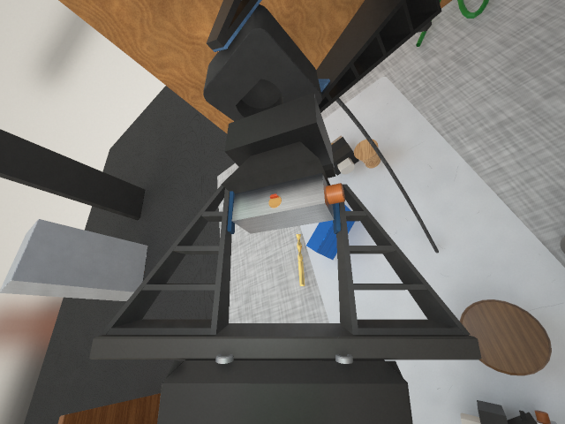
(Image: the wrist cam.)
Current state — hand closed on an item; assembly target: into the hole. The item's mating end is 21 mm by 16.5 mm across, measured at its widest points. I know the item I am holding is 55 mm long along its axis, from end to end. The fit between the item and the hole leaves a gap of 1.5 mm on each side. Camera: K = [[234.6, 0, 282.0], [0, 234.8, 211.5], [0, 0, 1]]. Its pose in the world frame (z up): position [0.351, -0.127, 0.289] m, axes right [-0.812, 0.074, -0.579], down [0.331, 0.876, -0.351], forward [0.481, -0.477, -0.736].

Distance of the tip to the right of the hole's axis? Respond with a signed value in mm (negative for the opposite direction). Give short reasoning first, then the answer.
Tip at (282, 115), hole at (259, 102)
Gap along the axis ≈ 11.4 mm
Pushed straight in, it lands at (281, 100)
Its miss has a component of 22.2 px to the right
Scale that way ≈ 2.01 px/mm
Offset = 22.2 / 2.01 = 11.0 mm
So: 11.0
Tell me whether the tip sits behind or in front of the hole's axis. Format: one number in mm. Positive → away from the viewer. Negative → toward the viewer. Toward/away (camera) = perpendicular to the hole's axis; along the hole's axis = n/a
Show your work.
Tip at (282, 115), hole at (259, 102)
Gap along the axis ≈ 11.4 mm
Pushed straight in, it lands at (281, 100)
Its miss has a component of 1.6 px toward the viewer
Scale that way ≈ 1.83 px/mm
Offset = 1.6 / 1.83 = 0.9 mm
So: -0.9
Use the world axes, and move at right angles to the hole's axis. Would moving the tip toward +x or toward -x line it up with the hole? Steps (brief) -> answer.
Move to the right ≈ -11.0 mm, along [-0.81, 0.02, -0.59]
Move away from the viewer ≈ 0.9 mm, along [0.59, 0.03, -0.81]
x: -11.0 × -0.81 + 0.9 × 0.59 = 9.4 mm
So: +x
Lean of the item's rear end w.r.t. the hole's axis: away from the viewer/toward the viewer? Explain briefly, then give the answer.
If it were straight, the item would be seen about 37° from end-on
It's seen about 41° from end-on
Its rear end leans 41 - 37 = 4° away from the viewer, so its tip points toward the viewer
So: Away
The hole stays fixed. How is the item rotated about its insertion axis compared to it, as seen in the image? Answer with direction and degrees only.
clockwise 20 degrees
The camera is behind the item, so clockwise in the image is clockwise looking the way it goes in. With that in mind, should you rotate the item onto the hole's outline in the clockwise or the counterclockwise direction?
Rotate it in the counterclockwise direction.
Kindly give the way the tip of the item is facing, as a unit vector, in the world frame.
[-0.08, -1.00, -0.02]
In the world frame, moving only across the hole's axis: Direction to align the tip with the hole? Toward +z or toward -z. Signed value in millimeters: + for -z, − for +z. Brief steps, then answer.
Move to the right ≈ -11.0 mm, along [-0.81, 0.02, -0.59]
Move away from the viewer ≈ 0.9 mm, along [0.59, 0.03, -0.81]
z: -11.0 × -0.59 + 0.9 × -0.81 = 5.8 mm
So: -5.8
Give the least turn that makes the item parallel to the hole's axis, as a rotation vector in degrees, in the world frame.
[1, 0, 4]
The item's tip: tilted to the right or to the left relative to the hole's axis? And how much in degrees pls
3° right
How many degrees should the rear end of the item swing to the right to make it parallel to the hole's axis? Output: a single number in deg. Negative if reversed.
3
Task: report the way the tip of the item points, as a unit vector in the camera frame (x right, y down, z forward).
[0.00, -0.89, 0.45]
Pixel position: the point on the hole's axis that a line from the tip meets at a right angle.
(259, 117)
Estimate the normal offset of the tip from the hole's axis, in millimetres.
11.1
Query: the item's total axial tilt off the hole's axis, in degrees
5
